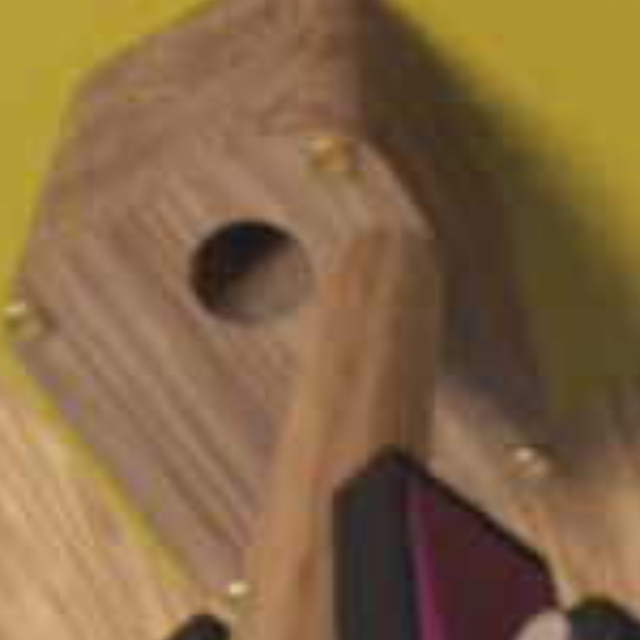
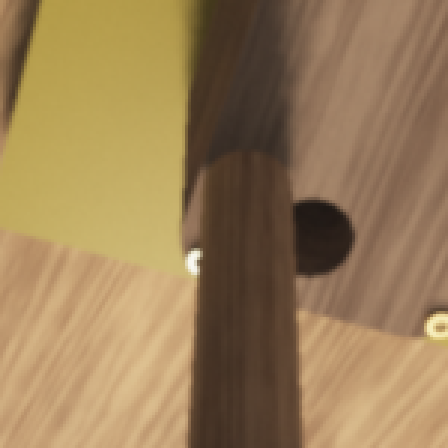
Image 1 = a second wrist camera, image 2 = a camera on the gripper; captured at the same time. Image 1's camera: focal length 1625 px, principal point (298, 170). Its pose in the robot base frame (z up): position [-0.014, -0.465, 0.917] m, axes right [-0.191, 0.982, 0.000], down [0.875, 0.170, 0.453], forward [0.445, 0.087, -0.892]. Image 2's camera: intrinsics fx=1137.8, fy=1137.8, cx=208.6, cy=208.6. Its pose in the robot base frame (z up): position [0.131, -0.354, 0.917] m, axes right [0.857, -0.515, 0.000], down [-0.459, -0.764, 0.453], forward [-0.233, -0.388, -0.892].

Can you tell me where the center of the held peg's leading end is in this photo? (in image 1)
(382, 283)
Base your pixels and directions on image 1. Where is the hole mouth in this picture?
(251, 274)
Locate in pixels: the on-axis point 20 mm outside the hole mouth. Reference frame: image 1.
(246, 358)
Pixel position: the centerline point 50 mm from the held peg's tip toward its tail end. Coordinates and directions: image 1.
(352, 472)
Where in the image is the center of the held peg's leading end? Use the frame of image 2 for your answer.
(247, 187)
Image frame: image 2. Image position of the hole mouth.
(310, 238)
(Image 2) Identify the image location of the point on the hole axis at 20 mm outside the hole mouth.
(319, 294)
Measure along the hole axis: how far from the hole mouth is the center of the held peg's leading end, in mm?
3.5 mm
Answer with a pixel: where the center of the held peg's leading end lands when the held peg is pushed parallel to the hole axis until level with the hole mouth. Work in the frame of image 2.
(246, 179)
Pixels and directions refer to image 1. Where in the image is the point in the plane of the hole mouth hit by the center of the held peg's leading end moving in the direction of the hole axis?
(380, 269)
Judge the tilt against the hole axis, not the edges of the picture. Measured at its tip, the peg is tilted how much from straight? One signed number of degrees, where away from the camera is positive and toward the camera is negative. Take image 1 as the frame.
+8°
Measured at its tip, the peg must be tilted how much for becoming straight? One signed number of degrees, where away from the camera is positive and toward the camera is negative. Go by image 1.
-8°
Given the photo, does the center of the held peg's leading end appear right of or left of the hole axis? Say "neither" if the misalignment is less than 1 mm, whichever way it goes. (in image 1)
Right
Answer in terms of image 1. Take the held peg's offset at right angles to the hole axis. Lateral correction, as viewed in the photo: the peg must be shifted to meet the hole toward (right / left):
Left
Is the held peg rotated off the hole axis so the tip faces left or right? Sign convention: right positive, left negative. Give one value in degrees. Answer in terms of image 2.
3
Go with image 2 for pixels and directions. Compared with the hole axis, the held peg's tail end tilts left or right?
Left
